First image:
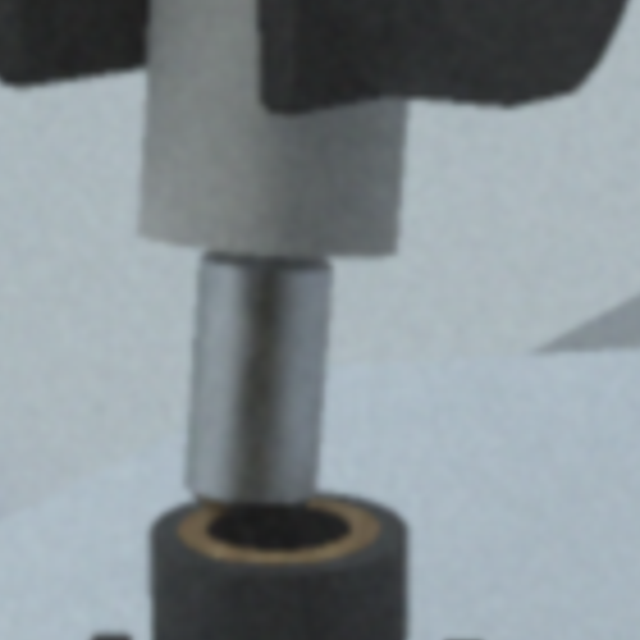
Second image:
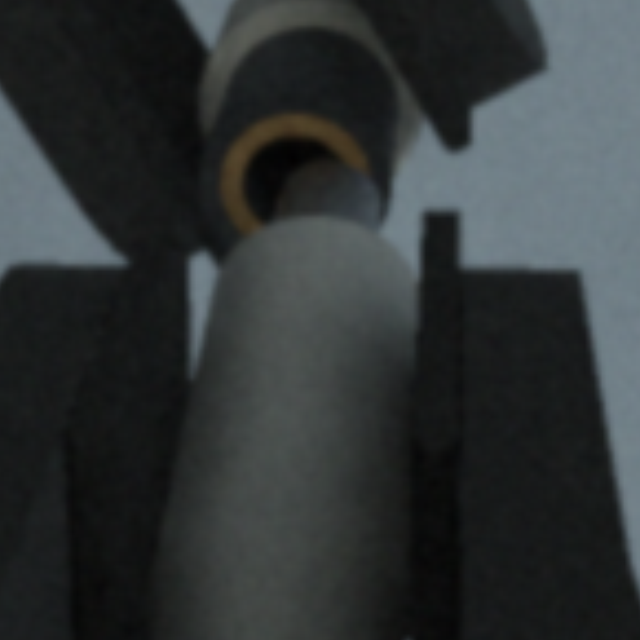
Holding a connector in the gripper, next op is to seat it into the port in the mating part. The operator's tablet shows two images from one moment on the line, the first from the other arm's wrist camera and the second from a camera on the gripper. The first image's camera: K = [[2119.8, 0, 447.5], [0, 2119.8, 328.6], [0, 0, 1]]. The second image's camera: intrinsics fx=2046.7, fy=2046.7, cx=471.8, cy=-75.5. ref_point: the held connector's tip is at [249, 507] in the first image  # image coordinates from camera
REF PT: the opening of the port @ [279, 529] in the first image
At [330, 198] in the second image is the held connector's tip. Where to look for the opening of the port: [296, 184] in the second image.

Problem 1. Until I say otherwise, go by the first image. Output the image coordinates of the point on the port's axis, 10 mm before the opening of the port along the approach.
[278, 288]
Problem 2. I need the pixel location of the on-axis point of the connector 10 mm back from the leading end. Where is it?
[266, 266]
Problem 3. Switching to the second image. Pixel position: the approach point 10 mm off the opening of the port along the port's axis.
[280, 260]
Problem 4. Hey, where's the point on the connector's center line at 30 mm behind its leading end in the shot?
[285, 565]
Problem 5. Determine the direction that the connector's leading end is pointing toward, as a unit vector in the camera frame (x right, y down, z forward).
[0.00, -0.37, 0.93]
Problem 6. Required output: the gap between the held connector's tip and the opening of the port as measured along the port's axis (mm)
0 mm
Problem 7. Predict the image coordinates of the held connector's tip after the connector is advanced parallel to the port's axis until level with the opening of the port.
[331, 195]
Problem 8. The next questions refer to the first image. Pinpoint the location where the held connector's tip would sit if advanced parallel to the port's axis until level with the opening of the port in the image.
[249, 516]
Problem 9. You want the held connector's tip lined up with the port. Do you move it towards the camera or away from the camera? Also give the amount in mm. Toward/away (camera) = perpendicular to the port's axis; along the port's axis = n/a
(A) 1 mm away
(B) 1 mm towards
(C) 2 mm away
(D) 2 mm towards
D
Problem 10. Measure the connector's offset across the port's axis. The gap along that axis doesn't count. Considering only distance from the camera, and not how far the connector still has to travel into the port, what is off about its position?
It is too far from the camera
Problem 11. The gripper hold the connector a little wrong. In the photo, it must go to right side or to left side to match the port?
Right side
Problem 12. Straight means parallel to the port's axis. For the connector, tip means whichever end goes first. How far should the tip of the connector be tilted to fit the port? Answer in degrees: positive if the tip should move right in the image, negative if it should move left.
+4°
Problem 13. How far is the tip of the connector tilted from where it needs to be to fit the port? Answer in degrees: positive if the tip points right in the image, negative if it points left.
-4°
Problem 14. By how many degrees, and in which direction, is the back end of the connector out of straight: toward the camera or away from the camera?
6°, away from the camera
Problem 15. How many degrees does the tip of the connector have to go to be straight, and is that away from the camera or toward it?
6°, away from the camera
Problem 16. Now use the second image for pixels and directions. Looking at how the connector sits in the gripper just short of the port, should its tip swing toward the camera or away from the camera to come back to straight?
Its tip should swing 7° away from the camera.
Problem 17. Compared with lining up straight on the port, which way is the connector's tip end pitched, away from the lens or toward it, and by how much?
Toward the lens, 7°
